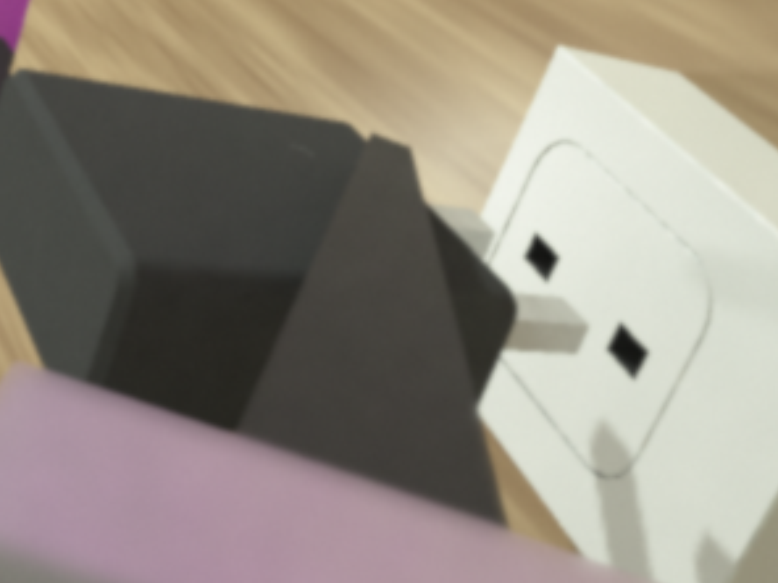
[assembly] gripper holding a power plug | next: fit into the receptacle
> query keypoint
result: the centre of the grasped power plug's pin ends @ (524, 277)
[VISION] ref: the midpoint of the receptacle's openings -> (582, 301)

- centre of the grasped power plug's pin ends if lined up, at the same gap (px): (489, 294)
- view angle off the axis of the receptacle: 49 degrees
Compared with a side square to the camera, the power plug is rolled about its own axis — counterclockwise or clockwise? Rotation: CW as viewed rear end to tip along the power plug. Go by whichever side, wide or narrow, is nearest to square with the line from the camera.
clockwise
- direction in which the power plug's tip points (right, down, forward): [0.80, 0.14, 0.59]
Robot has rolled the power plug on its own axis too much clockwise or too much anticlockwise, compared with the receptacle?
anticlockwise
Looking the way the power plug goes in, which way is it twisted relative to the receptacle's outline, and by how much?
Counterclockwise, 3°
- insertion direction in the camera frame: [0.80, 0.14, 0.59]
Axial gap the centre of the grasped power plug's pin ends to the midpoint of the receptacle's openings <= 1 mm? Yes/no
no
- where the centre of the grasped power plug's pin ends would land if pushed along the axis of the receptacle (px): (618, 286)
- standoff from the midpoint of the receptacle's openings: 16 mm
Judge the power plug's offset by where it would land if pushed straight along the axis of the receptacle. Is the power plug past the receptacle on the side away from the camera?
No
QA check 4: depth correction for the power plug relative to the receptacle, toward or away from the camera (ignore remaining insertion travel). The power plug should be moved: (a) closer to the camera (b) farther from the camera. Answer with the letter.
b
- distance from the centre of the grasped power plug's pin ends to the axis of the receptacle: 7 mm
